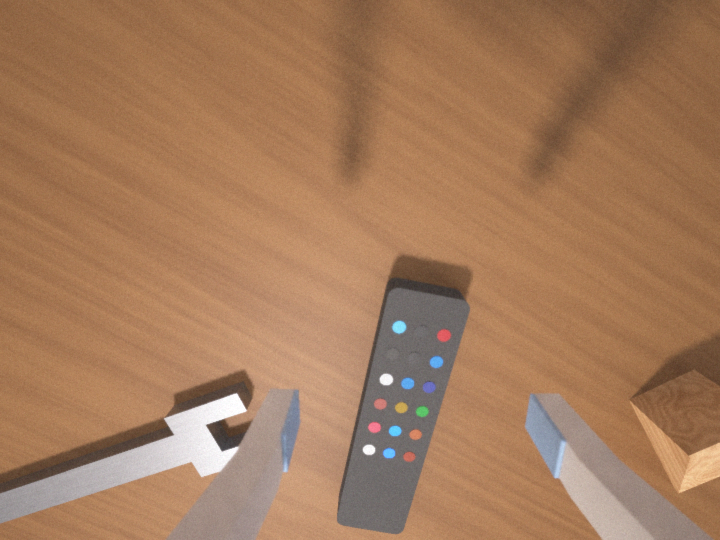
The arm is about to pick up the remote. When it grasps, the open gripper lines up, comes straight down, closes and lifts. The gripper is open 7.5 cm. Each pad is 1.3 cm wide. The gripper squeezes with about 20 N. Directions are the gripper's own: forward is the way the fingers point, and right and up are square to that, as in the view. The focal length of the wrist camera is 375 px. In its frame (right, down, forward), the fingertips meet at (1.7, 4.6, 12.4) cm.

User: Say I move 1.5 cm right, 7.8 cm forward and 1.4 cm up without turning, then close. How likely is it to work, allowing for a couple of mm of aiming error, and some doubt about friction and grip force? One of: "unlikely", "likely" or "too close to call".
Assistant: unlikely

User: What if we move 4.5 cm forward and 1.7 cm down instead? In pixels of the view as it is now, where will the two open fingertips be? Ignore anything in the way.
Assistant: (318, 374) and (482, 377)

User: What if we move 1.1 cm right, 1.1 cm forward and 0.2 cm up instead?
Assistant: (336, 382) and (548, 386)
